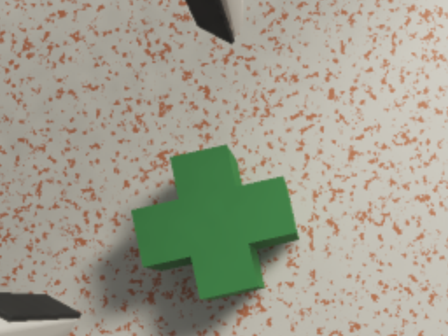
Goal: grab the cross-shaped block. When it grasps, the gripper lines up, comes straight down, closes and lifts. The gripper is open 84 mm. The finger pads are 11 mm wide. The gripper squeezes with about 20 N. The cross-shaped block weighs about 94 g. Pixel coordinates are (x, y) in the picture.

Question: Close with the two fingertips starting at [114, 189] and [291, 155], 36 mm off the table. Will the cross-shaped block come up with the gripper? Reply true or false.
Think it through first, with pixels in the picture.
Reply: Way in: clear.
Between the pads: nothing. They close 3 mm short of it.
Answer: false
